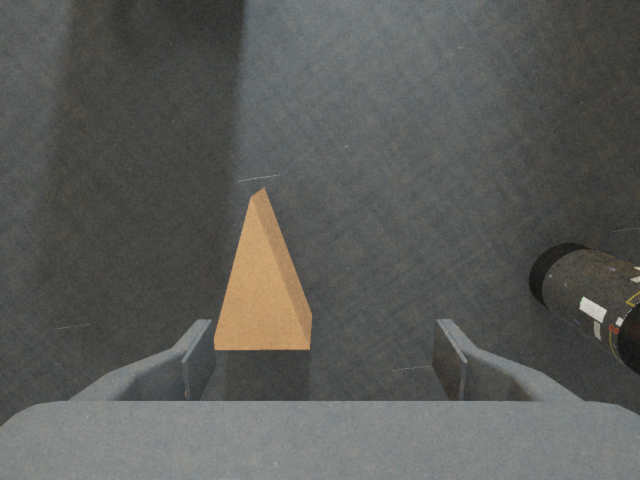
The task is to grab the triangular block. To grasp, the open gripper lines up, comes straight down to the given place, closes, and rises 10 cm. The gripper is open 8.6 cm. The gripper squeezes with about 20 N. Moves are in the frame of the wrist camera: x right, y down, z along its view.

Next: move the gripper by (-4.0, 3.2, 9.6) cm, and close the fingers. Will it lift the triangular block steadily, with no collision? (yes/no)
no

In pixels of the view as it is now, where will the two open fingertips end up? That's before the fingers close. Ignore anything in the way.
(196, 349) and (326, 349)

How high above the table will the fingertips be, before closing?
1.1 cm
